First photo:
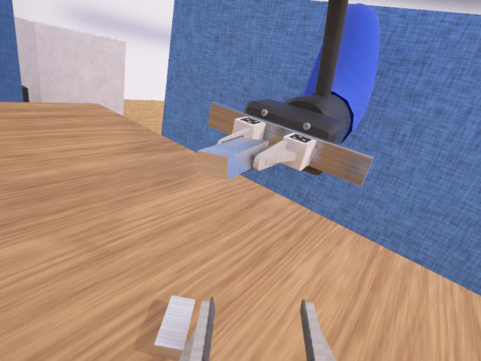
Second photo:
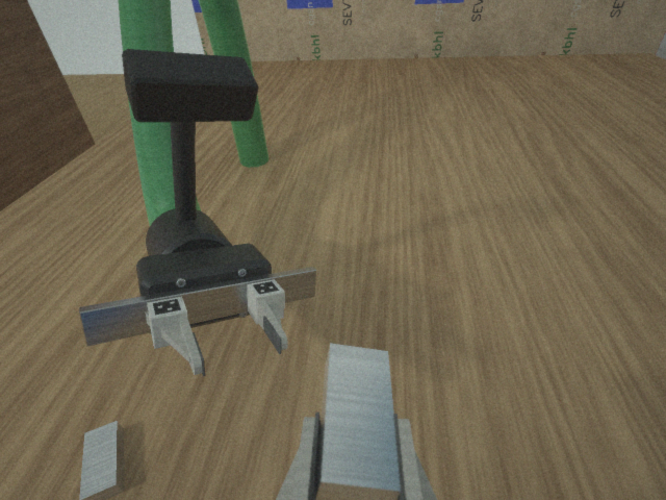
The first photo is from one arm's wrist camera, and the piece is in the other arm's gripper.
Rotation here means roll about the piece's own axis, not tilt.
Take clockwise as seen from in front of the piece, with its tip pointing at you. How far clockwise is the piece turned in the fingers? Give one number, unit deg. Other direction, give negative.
-11

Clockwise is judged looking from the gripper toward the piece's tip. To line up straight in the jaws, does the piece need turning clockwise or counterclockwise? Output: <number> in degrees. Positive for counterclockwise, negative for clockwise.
11

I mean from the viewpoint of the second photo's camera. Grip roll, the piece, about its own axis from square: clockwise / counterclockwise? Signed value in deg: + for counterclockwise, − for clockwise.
-11

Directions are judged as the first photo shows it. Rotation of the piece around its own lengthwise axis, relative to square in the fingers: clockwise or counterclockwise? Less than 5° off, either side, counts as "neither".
counterclockwise
